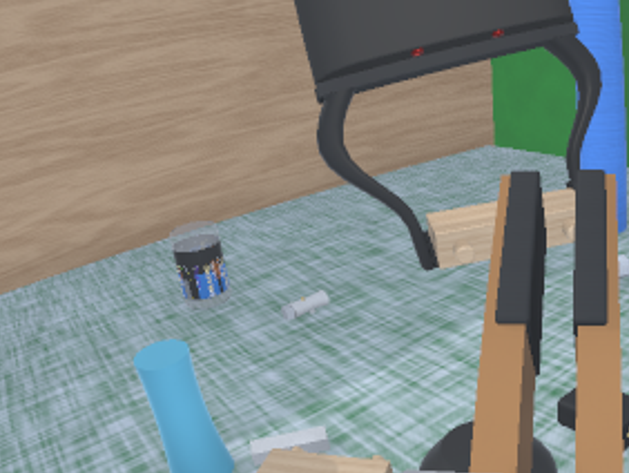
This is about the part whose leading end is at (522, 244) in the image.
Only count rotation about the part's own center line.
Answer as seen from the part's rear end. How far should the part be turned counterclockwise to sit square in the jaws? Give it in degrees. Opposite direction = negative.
-5

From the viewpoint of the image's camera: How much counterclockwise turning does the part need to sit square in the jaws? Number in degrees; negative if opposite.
5

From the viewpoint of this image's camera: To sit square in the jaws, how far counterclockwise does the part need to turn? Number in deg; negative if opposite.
5

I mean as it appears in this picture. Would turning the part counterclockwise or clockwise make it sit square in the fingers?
counterclockwise
